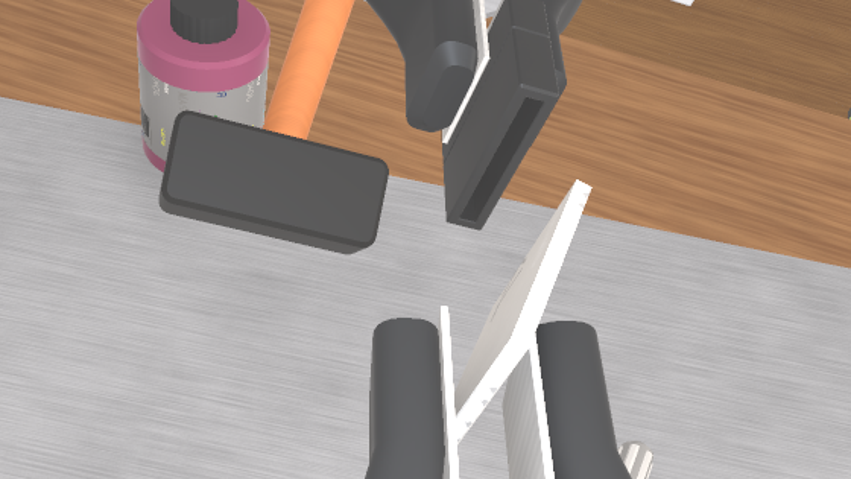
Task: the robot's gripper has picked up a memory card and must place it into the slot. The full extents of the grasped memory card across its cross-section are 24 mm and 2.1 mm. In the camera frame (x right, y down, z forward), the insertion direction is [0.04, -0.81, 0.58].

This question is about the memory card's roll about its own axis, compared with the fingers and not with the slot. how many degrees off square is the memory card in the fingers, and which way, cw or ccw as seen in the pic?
19° cw
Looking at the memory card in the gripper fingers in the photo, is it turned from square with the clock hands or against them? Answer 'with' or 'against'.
with
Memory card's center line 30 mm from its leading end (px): [475, 400]
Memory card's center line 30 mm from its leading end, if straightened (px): [563, 439]
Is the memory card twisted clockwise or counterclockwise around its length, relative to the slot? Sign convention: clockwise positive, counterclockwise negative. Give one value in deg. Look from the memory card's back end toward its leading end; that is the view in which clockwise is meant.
1
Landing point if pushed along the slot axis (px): [522, 120]
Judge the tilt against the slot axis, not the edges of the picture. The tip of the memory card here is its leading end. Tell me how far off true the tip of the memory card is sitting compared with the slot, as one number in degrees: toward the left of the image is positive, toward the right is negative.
-18°
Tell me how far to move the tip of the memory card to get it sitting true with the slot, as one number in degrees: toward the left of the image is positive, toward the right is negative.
18°
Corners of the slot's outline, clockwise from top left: [526, 97], [544, 102], [475, 222], [459, 218]
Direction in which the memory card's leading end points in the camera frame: [0.38, -0.66, 0.65]
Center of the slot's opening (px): [499, 164]
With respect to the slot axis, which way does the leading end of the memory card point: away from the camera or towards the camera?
Away
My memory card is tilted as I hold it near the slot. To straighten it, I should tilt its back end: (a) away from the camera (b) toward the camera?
a
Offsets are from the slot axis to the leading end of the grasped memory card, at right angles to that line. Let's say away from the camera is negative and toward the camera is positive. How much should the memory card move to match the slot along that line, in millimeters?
-7.5 mm
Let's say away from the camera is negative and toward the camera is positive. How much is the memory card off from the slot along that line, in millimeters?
+7.5 mm
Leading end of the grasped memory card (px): [539, 250]
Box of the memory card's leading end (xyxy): [492, 178, 592, 313]
